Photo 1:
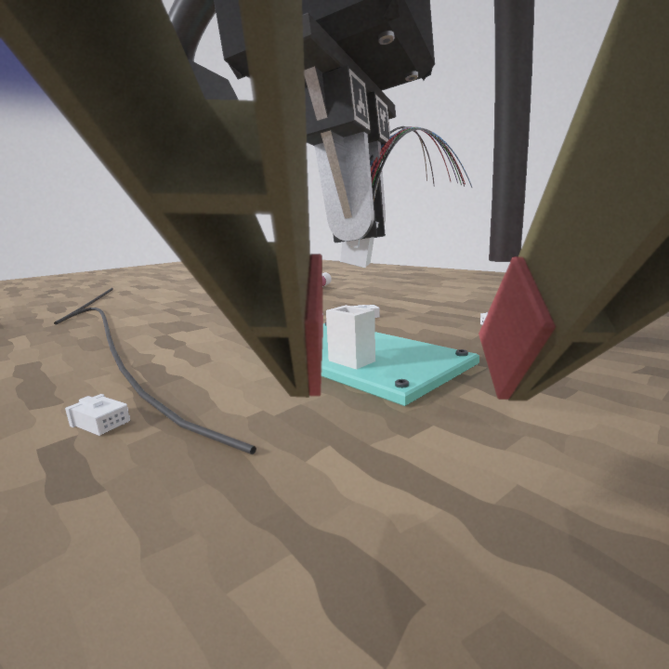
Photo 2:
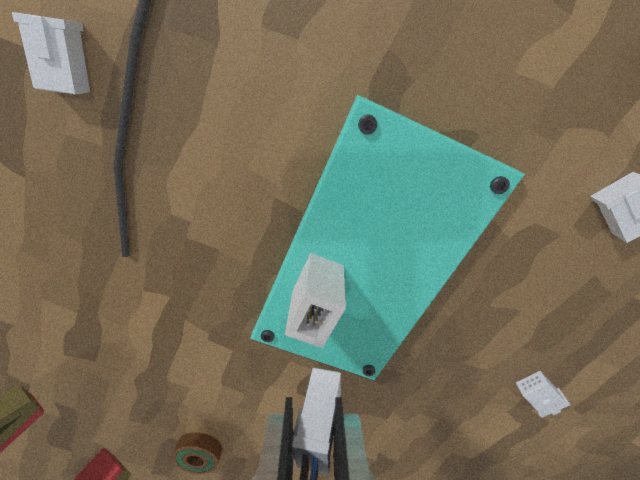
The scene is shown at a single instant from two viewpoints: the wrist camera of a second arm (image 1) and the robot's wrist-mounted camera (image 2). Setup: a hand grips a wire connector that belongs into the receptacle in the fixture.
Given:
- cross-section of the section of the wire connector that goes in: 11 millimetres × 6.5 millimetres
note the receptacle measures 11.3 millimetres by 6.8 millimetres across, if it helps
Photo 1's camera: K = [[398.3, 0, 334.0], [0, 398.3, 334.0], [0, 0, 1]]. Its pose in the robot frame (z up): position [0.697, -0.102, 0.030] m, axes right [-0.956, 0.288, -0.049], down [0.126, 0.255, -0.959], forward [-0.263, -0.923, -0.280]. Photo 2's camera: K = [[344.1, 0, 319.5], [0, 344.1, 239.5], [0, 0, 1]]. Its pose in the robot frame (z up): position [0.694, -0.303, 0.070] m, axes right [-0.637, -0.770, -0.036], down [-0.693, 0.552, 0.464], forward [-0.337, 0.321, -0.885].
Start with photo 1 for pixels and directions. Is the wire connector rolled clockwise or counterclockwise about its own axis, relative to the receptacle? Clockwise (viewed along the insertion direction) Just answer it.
counterclockwise
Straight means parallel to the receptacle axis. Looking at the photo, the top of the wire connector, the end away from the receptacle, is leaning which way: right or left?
right
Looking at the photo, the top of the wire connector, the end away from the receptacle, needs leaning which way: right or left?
left
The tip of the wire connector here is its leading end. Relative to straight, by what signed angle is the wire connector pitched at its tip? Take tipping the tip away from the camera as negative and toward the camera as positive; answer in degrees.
-14.2°
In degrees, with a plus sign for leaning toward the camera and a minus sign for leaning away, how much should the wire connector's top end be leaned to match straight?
-14.2°
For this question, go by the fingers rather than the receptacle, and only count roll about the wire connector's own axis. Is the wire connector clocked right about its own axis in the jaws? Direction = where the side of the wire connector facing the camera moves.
yes
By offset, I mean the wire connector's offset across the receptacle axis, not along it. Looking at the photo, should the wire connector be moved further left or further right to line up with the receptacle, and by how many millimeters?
Further left, 2.9 mm
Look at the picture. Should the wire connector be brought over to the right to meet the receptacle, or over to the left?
left
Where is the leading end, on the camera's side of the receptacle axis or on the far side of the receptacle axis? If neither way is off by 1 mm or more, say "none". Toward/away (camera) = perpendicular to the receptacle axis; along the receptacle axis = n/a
far side
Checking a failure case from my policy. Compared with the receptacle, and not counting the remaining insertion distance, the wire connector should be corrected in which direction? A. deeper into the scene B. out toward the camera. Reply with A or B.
B
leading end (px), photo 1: [355, 262]
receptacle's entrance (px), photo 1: [349, 310]
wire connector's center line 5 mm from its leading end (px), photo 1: [356, 251]
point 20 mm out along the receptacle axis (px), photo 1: [348, 261]
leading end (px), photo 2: [327, 381]
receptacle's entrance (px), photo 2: [314, 322]
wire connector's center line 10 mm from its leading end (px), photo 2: [318, 424]
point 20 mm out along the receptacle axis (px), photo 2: [310, 379]
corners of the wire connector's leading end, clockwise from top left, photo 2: [313, 367], [340, 371], [340, 394], [315, 389]
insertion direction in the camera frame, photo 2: [0.04, -0.46, 0.89]
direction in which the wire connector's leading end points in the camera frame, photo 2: [0.21, -0.65, 0.74]
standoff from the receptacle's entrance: 19.1 mm
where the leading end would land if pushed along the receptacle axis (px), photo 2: [328, 326]
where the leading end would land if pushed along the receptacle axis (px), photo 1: [356, 308]
